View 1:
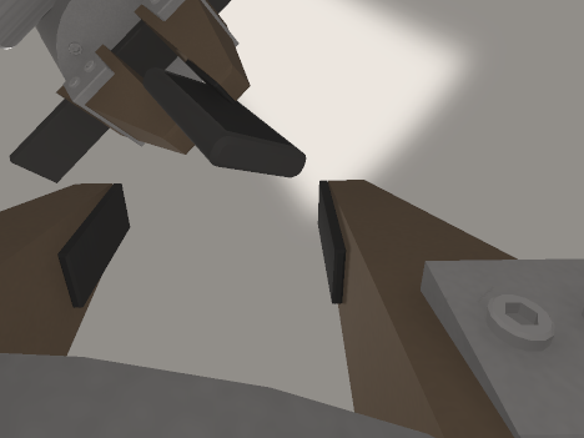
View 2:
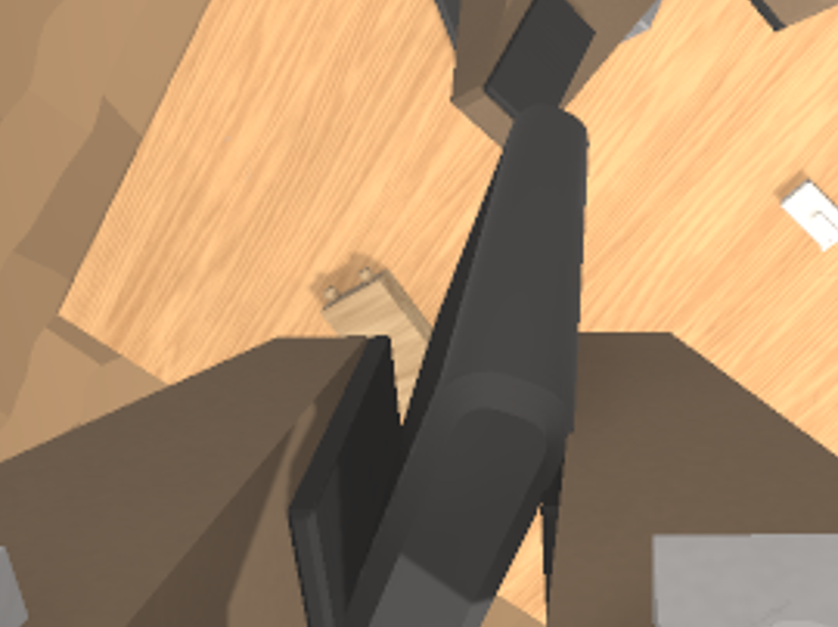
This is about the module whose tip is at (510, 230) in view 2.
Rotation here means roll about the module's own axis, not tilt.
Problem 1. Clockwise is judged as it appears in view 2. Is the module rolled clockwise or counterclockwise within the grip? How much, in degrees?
clockwise, 24°

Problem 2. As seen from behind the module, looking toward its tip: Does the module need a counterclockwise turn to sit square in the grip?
yes
